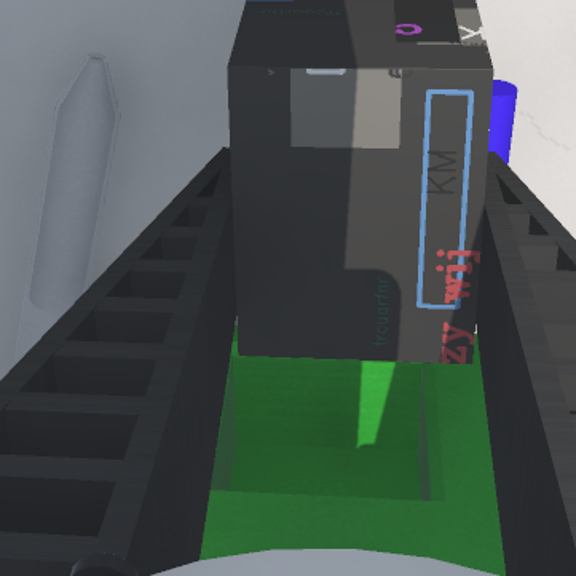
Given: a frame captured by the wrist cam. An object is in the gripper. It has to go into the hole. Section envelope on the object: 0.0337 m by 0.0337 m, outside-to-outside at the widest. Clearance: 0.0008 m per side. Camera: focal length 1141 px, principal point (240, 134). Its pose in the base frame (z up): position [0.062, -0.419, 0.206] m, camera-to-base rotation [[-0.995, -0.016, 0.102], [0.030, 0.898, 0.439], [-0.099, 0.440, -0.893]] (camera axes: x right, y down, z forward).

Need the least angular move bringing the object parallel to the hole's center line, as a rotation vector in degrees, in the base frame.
[0, 0, 0]
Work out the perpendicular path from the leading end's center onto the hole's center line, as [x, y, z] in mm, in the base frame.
[5.2, 0.0, -4.4]
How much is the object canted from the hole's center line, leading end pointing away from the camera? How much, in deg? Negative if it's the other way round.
0
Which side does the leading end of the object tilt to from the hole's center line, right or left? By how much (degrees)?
0°
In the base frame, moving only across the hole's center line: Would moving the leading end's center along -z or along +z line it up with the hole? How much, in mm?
-z, 4.4 mm
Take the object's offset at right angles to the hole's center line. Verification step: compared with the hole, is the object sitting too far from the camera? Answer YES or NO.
NO
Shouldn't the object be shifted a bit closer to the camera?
No
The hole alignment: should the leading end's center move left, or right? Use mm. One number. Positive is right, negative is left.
-5.1
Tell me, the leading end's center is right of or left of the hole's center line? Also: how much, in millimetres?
right, 5.1 mm
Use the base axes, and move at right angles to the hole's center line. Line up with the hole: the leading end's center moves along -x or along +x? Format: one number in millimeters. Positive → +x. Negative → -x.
+5.2
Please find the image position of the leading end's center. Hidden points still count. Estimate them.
(355, 294)
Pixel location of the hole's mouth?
(323, 413)
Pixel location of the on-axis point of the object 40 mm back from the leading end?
(359, 59)
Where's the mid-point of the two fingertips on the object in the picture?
(356, 192)
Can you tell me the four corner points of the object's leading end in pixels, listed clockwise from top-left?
(257, 236), (456, 241), (472, 364), (238, 356)
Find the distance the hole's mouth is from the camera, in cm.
20.3 cm
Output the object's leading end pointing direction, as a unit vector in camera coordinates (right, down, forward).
[0.03, 0.90, 0.44]
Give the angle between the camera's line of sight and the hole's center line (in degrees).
50°
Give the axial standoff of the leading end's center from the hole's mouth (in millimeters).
27.6 mm
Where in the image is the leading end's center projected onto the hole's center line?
(323, 278)
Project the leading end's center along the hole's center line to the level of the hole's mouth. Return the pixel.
(353, 431)
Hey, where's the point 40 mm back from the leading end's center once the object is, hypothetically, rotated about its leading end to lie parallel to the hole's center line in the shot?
(359, 59)
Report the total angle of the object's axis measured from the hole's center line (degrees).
0°
